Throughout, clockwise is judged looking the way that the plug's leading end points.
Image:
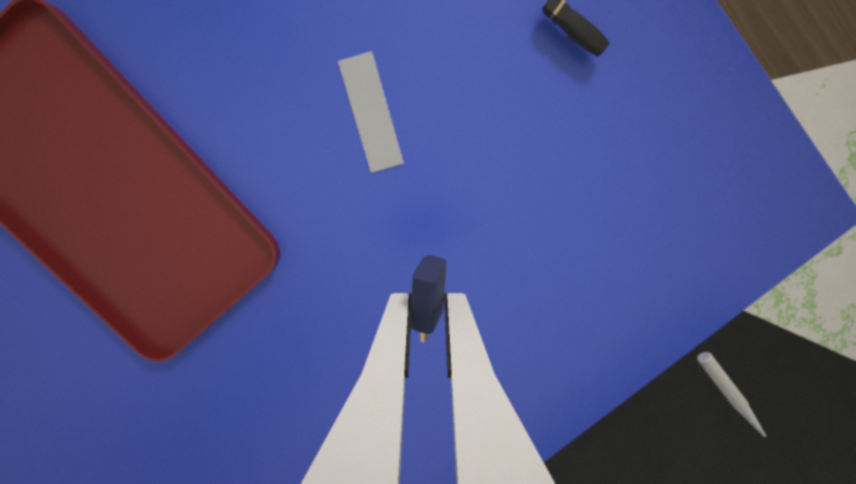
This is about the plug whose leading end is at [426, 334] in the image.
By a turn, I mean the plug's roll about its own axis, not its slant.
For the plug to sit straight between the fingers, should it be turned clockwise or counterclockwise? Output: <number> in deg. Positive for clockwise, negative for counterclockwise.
-19.7
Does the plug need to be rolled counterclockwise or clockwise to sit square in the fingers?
Counterclockwise
